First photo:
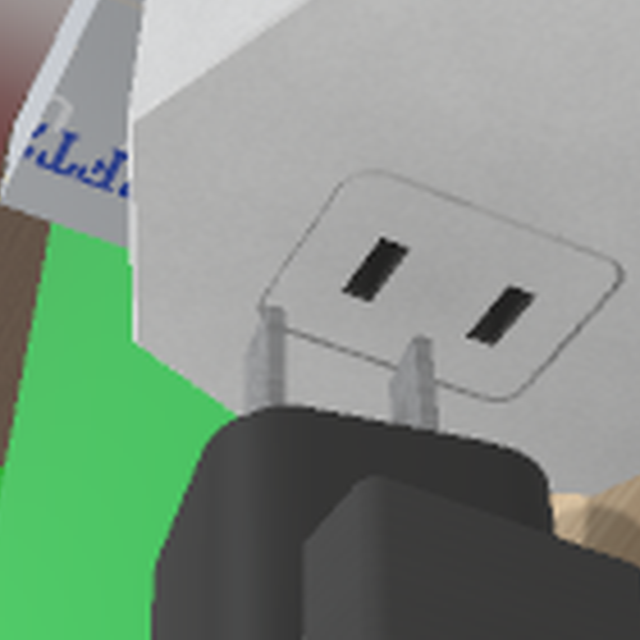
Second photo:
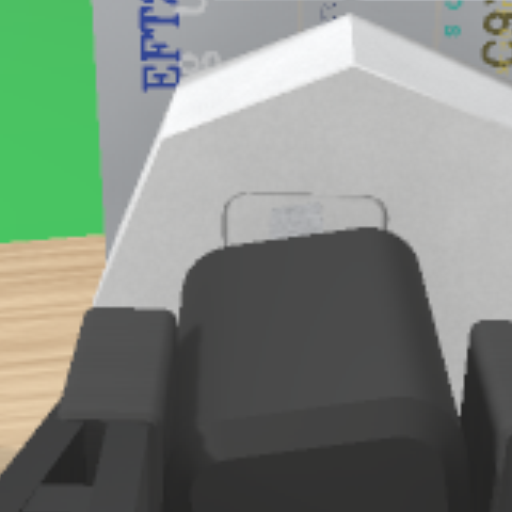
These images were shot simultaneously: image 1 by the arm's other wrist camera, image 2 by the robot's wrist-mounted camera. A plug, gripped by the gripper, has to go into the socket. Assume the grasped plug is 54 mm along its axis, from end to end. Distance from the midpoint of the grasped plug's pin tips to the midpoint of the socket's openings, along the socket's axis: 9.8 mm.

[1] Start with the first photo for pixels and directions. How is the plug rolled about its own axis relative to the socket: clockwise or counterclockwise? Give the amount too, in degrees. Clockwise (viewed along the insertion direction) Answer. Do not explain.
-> 8° counterclockwise
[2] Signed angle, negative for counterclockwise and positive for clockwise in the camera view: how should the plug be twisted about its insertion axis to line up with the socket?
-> 8°
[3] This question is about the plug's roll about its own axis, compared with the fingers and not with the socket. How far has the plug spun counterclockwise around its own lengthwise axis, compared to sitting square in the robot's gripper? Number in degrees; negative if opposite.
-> 11
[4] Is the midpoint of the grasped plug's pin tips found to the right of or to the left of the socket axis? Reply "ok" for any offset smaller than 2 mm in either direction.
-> left
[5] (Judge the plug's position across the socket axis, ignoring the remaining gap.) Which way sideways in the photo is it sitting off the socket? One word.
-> left
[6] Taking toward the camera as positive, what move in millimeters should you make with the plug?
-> -4.3 mm
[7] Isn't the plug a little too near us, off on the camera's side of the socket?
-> Yes
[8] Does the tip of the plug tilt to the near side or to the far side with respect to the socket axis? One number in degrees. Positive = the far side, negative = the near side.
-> 2
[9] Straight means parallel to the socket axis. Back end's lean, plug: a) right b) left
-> a
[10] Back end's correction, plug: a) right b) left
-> b
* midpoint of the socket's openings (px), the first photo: (439, 293)
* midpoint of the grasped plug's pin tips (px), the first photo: (337, 343)
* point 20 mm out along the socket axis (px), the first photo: (442, 473)
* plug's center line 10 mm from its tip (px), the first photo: (342, 434)
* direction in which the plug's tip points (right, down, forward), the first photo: [-0.05, -0.73, 0.68]
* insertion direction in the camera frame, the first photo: [0.01, -0.76, 0.65]
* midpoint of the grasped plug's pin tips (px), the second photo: (302, 254)
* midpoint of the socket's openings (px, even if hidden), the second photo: (304, 286)
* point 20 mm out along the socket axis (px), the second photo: (302, 363)
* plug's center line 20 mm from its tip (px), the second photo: (309, 339)
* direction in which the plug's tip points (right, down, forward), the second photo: [-0.03, -0.41, 0.91]
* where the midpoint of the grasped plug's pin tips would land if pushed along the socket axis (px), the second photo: (303, 221)
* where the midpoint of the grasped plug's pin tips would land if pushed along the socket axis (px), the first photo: (340, 259)
